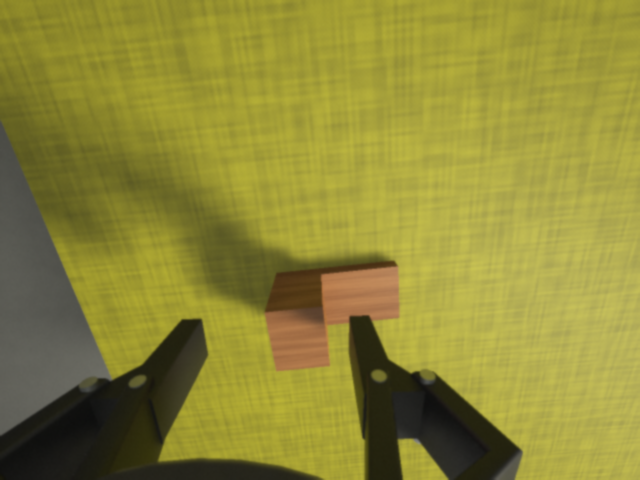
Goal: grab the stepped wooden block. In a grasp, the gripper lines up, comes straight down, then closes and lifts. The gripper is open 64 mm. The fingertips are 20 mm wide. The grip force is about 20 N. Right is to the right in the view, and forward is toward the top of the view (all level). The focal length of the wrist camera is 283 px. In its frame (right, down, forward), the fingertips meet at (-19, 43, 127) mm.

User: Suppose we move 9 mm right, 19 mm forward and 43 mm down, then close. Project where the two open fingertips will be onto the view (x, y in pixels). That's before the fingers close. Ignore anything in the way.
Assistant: (245, 260) and (357, 258)

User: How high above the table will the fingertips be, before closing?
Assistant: 12 mm

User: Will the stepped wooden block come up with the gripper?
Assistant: No

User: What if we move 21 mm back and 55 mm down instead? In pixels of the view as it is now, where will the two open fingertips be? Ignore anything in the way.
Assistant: (240, 310) and (338, 308)

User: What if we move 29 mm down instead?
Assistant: (225, 302) and (342, 300)
